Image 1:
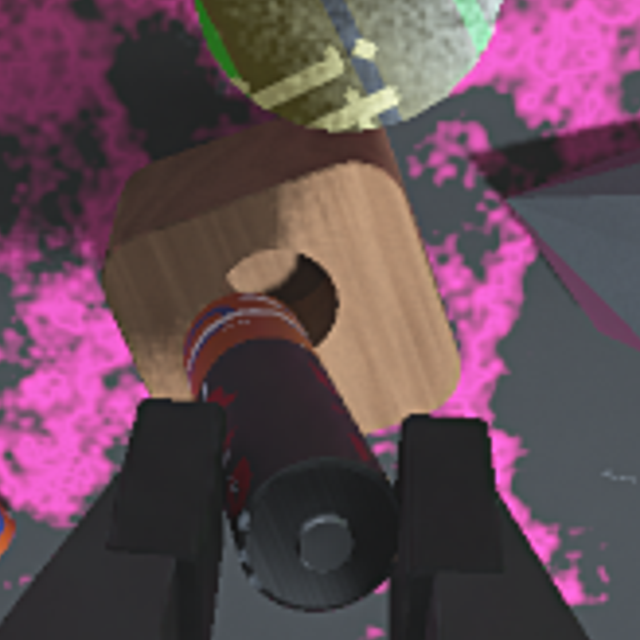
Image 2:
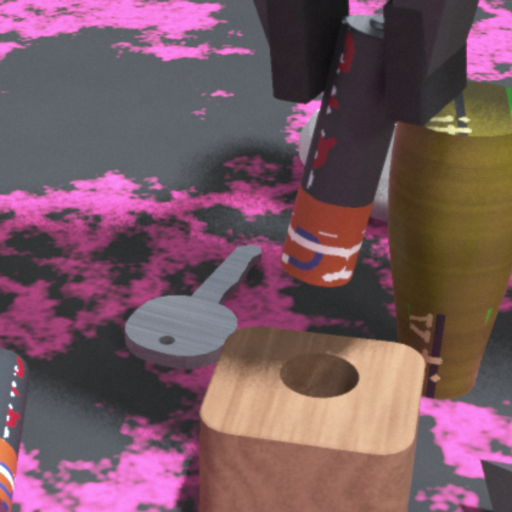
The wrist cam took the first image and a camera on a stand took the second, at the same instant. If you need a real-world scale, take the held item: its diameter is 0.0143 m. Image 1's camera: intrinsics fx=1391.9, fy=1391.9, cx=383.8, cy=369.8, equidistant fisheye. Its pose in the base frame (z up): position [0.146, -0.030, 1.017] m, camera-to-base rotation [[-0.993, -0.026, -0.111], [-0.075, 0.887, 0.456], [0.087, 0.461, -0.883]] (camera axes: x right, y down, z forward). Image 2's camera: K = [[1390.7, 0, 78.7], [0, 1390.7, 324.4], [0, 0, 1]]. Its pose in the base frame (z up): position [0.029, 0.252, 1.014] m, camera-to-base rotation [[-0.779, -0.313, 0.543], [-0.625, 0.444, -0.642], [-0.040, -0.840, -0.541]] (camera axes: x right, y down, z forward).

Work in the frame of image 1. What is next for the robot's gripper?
Tilt the held item's back end 7.8° left and 8.2° away from the camera, pivoting on its tip. Move the held item 4.3 mm right and 4.2 mm away from the camera. Then slide it straight in.
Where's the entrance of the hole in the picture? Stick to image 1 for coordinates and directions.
(278, 305)
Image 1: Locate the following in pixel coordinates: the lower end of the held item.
(244, 350)
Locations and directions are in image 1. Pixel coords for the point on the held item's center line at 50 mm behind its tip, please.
(323, 538)
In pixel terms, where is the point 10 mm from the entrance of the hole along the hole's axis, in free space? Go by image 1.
(279, 339)
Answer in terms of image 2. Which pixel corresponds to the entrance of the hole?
(319, 375)
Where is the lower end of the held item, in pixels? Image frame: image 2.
(315, 269)
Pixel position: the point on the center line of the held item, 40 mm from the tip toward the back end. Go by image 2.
(367, 79)
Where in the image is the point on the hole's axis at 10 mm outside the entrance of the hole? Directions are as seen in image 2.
(322, 333)
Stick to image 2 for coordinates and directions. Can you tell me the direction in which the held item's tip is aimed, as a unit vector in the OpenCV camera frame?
[-0.15, 0.85, 0.50]
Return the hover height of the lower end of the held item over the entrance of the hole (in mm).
21.2 mm
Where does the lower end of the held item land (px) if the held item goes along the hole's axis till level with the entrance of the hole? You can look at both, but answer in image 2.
(310, 358)
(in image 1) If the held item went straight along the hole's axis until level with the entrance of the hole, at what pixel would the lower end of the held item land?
(244, 277)
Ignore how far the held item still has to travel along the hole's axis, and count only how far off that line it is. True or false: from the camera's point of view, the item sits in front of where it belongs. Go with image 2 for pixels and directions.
False
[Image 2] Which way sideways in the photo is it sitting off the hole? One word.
left
